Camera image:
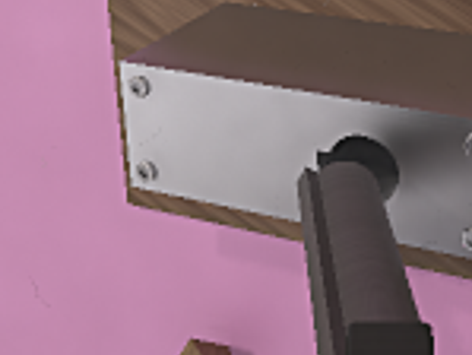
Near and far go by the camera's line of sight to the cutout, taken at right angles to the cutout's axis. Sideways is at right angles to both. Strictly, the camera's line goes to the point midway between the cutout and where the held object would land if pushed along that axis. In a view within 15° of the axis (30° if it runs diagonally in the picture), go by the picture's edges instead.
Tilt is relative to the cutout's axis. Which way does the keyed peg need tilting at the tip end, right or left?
Right
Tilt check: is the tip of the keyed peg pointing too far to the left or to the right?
left
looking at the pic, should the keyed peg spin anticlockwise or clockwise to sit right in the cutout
anticlockwise
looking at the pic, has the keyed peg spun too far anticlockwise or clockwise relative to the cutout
clockwise
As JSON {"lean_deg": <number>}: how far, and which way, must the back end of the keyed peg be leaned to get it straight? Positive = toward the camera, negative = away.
{"lean_deg": -21}
